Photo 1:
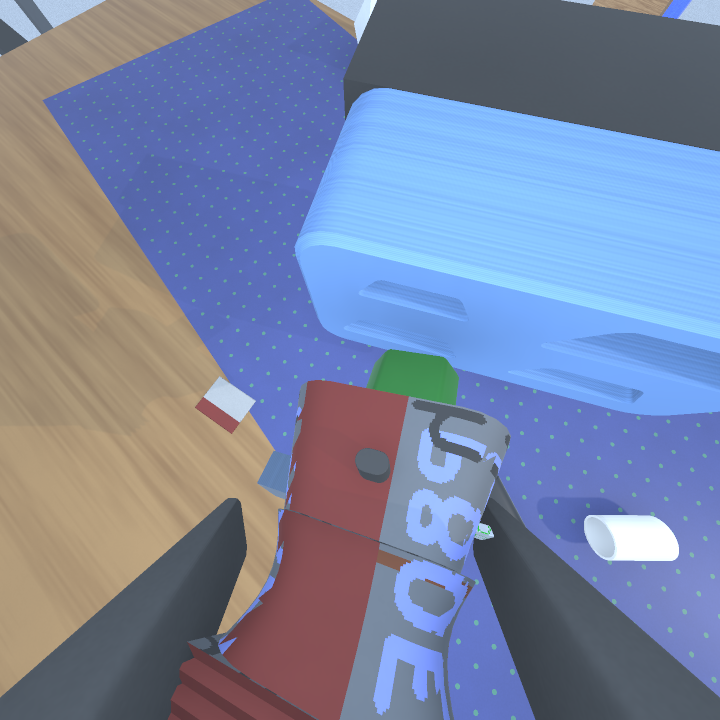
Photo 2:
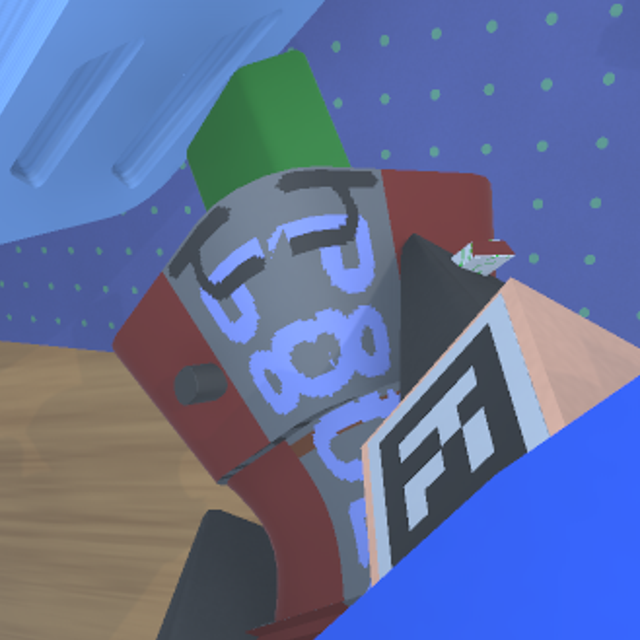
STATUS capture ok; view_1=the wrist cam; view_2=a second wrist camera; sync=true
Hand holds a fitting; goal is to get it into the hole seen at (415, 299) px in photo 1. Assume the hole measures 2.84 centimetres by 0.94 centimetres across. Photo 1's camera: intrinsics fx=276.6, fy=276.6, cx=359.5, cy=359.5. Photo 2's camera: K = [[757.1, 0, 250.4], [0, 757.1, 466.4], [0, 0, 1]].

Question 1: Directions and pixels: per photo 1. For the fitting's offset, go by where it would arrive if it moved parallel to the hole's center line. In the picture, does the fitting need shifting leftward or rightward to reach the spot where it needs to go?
It needs shifting leftward.
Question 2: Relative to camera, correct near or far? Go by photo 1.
Near
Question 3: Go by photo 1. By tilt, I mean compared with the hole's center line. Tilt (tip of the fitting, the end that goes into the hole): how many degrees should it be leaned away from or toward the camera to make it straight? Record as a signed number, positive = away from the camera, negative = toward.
-21°
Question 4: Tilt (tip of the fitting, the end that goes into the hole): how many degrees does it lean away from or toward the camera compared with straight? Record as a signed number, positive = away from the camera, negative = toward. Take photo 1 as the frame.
21°
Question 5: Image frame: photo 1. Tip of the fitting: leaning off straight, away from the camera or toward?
Away
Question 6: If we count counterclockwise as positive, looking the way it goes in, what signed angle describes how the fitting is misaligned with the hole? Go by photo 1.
14°
